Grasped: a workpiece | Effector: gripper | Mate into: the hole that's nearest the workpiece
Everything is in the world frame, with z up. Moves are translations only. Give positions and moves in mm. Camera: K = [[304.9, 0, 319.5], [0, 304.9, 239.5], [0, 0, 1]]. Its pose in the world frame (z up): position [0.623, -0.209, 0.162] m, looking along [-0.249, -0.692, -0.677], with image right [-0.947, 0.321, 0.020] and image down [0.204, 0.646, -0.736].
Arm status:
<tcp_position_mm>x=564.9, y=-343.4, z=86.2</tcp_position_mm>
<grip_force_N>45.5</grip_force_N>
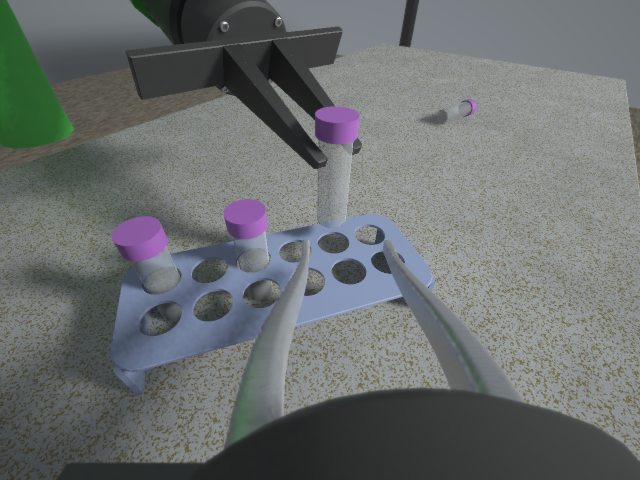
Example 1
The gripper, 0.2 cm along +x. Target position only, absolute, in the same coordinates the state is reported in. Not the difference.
x=566.9, y=-343.4, z=86.2

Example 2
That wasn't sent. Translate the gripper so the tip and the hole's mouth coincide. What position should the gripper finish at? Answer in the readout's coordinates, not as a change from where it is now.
x=565.4, y=-336.4, z=73.4
